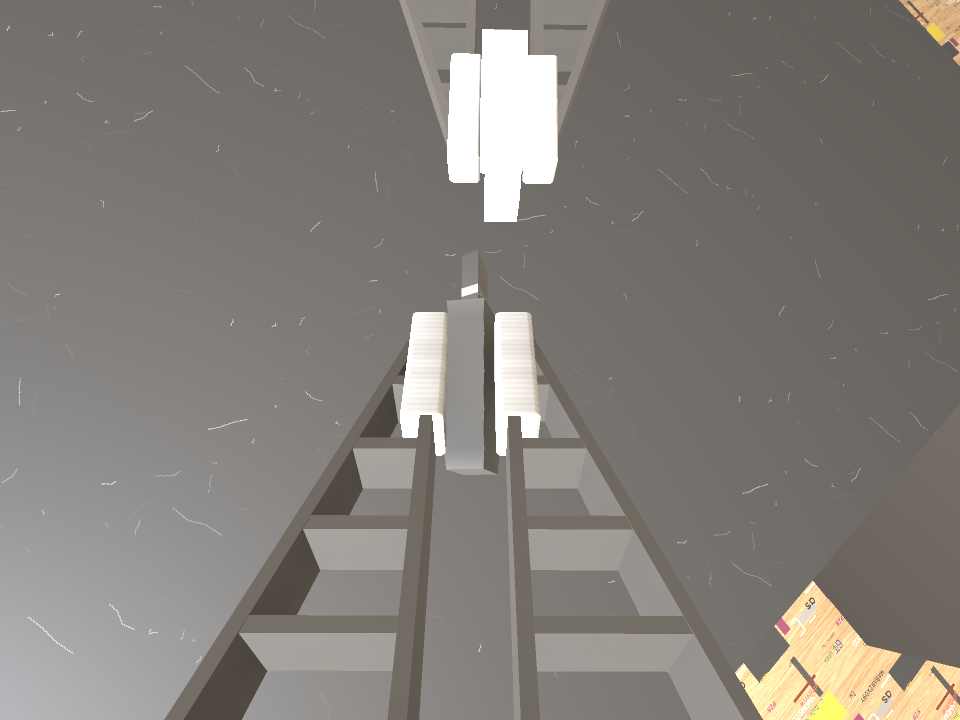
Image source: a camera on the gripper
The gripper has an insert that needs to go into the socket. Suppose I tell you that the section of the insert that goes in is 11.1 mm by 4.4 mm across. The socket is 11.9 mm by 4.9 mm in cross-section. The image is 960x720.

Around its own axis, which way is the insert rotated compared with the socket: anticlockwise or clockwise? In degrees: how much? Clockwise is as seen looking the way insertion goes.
Anticlockwise, 12 degrees

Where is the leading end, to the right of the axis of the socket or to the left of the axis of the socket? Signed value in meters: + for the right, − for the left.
-0.0066

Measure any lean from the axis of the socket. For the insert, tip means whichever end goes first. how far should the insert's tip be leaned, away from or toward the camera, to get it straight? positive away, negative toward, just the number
-3°

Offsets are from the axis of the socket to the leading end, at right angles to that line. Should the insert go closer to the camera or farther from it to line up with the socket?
Farther

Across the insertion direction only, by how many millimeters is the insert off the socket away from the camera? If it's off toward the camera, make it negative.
-8.4 mm

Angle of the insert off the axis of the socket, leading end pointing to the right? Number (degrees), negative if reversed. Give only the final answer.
-1

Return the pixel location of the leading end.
[474, 258]

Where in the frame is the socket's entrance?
[501, 207]

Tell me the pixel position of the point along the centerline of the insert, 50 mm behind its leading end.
[473, 464]

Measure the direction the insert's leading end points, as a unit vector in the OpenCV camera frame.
[0.00, -0.96, 0.26]

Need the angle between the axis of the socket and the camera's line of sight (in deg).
63 degrees

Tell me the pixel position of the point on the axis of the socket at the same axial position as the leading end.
[500, 271]
